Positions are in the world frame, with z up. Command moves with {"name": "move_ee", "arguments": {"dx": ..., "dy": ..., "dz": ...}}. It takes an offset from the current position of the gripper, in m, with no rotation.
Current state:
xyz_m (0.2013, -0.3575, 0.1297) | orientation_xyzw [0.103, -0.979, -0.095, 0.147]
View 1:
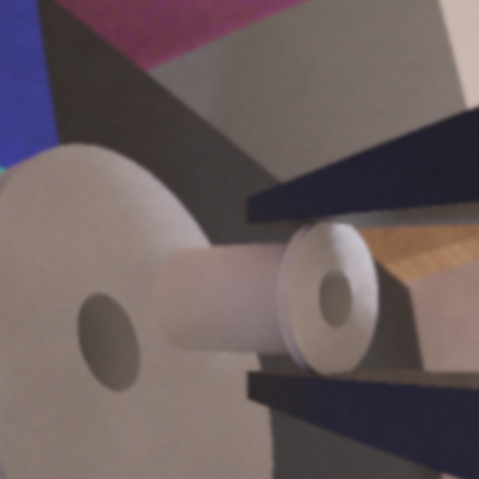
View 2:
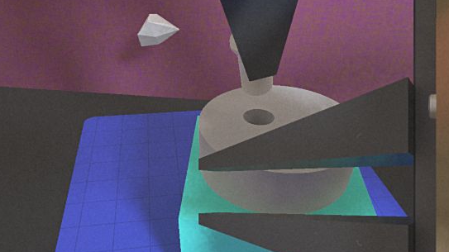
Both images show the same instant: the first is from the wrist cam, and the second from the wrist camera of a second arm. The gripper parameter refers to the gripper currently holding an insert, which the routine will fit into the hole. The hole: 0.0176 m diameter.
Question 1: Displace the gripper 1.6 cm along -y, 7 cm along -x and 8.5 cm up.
{"name": "move_ee", "arguments": {"dx": -0.0700, "dy": -0.0160, "dz": 0.0850}}
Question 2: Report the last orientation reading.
[0.103, -0.979, -0.095, 0.147]
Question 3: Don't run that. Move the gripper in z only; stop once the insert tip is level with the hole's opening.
{"name": "move_ee", "arguments": {"dx": 0.0000, "dy": 0.0000, "dz": -0.0184}}
